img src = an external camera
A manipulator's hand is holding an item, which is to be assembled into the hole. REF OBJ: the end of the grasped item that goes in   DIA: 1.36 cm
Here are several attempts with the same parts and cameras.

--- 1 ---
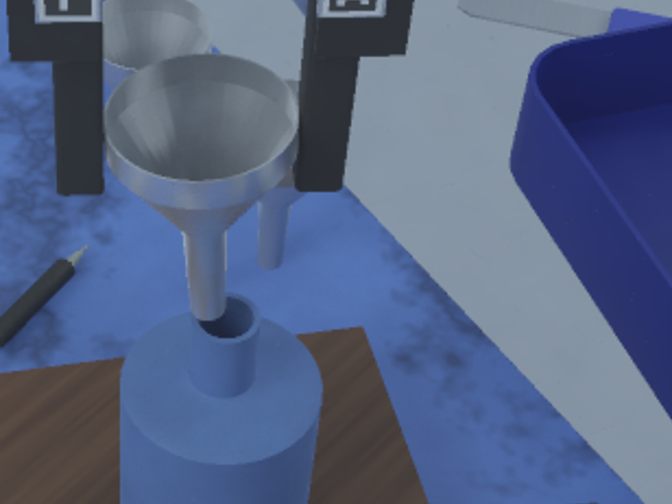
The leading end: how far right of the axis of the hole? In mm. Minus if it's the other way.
-6

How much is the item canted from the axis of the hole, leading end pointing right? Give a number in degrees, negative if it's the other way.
+3.7

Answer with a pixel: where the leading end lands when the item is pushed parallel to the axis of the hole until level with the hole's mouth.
(207,318)

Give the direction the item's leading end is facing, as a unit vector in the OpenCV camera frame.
[0.09, 0.70, 0.71]

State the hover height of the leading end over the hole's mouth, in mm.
5

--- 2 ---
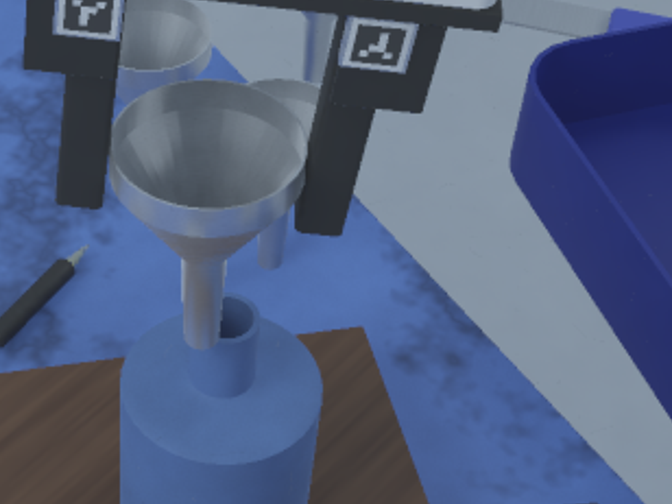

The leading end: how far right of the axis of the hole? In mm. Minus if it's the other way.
-7

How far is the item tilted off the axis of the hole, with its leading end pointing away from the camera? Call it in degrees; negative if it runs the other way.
-0.7

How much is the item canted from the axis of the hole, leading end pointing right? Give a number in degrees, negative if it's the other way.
+0.9

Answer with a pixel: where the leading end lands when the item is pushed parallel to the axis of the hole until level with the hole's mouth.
(201,343)

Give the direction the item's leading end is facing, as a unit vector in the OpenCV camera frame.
[0.04, 0.71, 0.71]

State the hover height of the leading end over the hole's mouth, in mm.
3

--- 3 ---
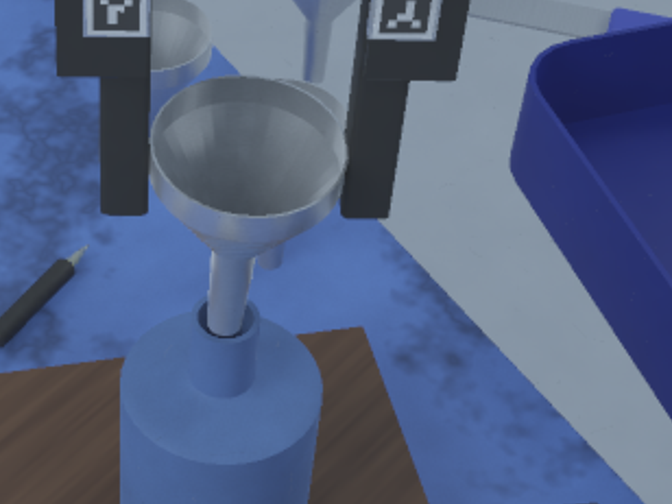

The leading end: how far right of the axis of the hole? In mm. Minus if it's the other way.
0

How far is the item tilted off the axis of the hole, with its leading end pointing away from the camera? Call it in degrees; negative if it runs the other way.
+3.7

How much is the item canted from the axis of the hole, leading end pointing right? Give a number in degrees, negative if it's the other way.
-2.4

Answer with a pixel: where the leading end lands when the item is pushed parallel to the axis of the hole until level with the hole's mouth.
(223,327)

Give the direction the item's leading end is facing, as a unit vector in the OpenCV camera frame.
[-0.01, 0.65, 0.76]

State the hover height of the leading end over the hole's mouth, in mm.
3

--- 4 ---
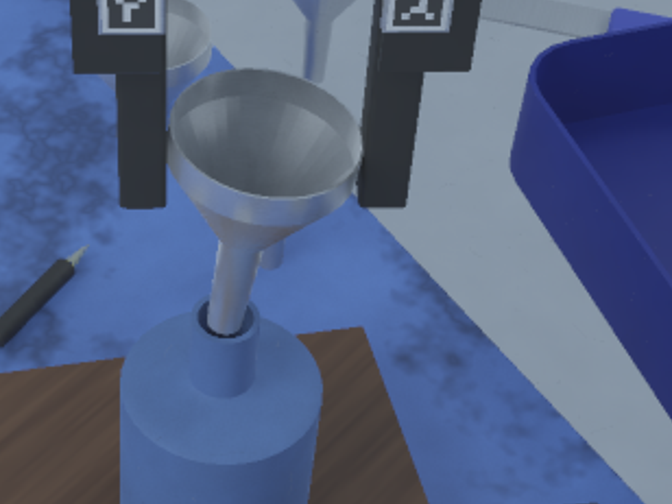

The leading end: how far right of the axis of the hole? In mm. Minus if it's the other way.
0

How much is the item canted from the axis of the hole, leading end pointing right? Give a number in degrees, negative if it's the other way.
-5.9

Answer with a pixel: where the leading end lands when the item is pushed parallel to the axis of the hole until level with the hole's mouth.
(224,324)

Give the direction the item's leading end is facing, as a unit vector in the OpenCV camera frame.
[-0.08, 0.69, 0.72]

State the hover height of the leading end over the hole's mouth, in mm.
2

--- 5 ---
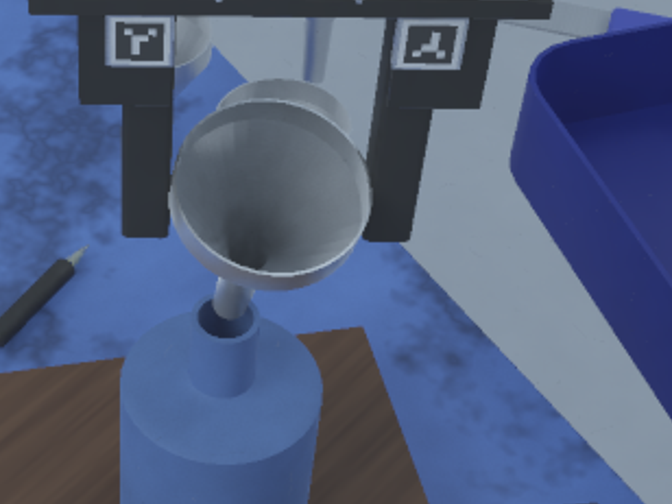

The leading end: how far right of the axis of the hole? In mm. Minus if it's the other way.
+1

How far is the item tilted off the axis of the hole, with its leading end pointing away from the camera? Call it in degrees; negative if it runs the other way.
+17.9

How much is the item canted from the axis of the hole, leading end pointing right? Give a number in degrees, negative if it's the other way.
-6.6

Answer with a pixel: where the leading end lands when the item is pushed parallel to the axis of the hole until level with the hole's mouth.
(229,307)

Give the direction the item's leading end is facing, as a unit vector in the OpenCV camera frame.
[-0.06, 0.43, 0.90]

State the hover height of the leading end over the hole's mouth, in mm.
2

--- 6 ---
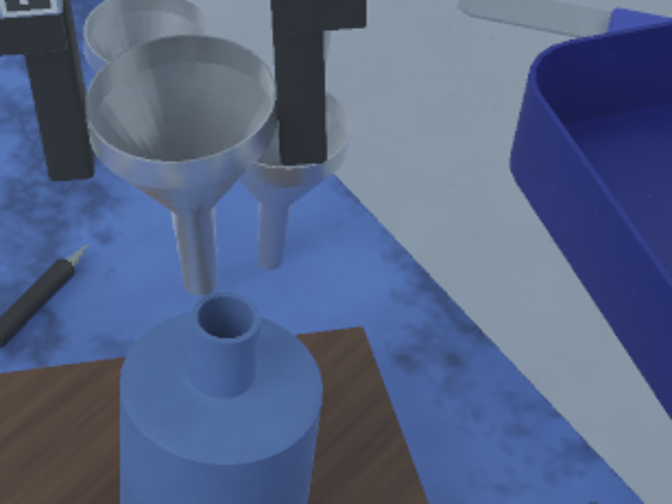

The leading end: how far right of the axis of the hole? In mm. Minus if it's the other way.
-8

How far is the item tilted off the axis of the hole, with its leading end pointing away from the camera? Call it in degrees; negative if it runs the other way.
+1.6

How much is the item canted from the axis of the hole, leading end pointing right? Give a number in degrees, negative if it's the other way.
+6.4

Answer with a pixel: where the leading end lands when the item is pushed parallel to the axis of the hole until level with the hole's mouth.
(200,287)

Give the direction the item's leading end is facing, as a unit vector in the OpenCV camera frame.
[0.14, 0.68, 0.72]

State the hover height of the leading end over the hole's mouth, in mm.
2

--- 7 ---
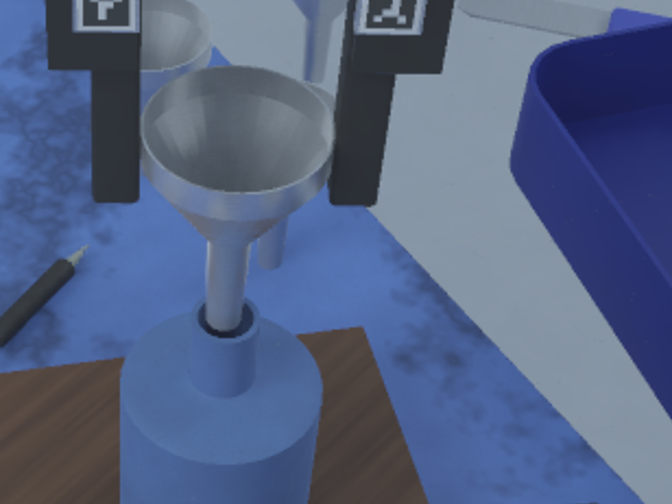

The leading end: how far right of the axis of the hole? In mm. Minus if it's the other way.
-1

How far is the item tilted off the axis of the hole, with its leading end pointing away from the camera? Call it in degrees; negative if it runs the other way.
0.0

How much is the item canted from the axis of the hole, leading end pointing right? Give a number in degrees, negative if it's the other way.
-0.2

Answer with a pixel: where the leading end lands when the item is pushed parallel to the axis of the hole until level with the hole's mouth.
(223,318)

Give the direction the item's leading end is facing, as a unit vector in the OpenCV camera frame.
[0.02, 0.70, 0.72]

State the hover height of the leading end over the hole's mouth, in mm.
0

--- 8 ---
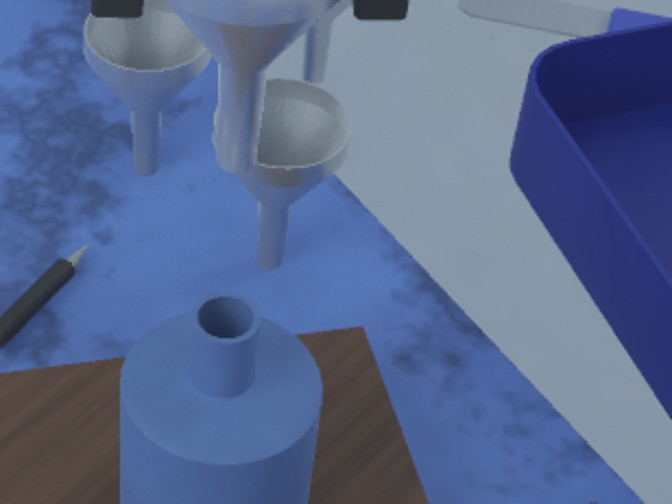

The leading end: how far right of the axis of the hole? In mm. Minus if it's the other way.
0

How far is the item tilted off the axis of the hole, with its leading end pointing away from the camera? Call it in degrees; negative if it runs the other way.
0.0

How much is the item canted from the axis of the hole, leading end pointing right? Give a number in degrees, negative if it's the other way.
0.0

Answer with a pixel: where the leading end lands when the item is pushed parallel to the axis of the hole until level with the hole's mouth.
(225,317)

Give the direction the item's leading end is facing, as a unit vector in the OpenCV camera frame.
[0.02, 0.70, 0.72]

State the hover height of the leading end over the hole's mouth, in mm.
67
